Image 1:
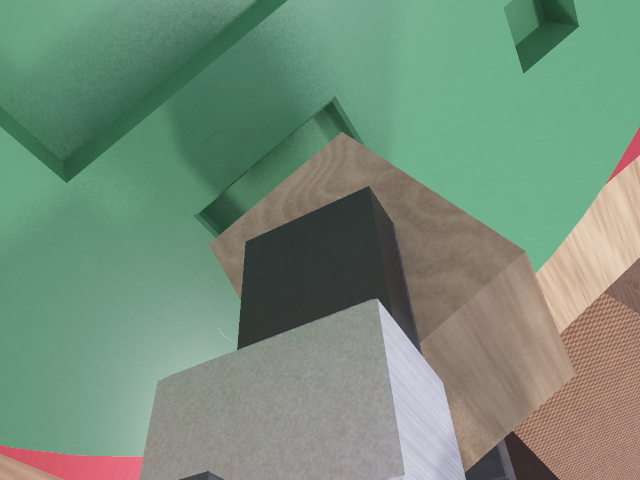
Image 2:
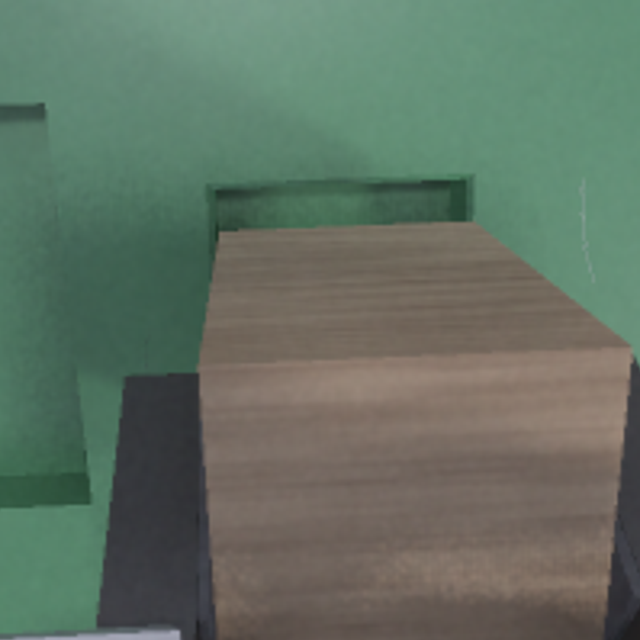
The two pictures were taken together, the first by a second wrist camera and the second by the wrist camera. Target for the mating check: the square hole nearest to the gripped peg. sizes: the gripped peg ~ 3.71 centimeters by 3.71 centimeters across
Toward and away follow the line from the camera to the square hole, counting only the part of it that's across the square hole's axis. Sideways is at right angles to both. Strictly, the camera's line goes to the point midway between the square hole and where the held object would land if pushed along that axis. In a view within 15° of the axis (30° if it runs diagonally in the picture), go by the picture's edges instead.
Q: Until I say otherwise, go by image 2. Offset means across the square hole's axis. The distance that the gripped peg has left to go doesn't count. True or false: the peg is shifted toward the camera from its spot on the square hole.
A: False
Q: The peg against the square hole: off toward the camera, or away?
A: away
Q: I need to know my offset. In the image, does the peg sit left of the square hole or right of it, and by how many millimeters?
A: Left of it, 1 mm
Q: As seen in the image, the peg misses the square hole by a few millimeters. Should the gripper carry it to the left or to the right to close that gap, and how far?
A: To the right, 1 mm
